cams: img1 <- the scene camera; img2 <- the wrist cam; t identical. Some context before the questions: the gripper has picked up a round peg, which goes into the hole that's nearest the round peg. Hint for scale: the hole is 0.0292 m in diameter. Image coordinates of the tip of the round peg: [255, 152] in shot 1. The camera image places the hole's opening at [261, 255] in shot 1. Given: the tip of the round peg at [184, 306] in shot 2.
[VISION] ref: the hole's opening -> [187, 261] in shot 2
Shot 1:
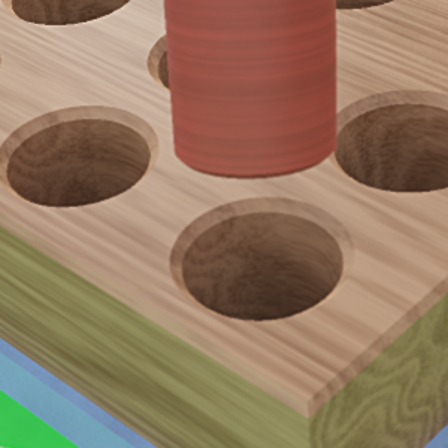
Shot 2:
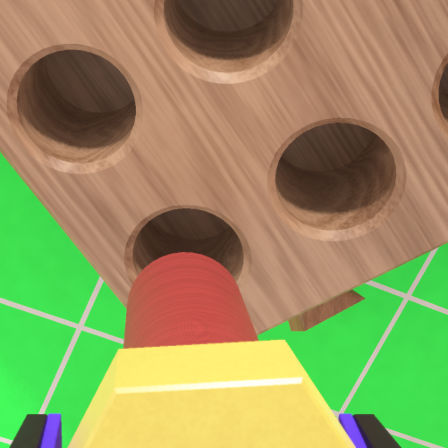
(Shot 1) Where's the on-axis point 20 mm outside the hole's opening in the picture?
[255, 167]
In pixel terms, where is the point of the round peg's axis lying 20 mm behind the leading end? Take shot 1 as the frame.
[250, 33]
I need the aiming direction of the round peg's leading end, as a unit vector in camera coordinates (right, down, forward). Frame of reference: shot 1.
[0.06, 0.88, 0.48]
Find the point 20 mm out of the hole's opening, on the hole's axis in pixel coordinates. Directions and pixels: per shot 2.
[183, 304]
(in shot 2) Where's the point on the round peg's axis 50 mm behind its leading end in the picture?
[196, 391]
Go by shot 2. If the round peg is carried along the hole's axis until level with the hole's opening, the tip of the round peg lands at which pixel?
[188, 258]
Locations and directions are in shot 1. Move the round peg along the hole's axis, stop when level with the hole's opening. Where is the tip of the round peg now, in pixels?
[262, 252]
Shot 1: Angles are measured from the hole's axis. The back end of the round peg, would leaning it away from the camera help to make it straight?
No
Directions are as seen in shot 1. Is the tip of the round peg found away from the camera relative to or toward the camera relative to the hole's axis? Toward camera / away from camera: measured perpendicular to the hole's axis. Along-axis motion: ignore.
Away
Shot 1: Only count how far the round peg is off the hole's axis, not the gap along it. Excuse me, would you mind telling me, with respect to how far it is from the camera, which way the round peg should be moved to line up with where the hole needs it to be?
Nearer the camera
